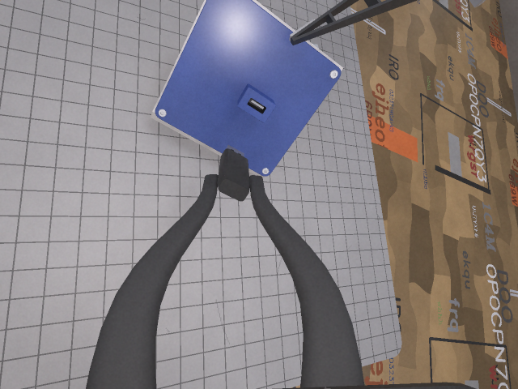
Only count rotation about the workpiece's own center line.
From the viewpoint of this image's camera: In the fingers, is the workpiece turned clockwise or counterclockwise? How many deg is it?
clockwise, 29°
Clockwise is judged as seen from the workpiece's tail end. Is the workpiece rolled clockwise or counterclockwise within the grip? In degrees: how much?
clockwise, 29°
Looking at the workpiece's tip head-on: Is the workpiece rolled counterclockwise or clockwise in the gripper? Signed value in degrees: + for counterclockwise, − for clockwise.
29
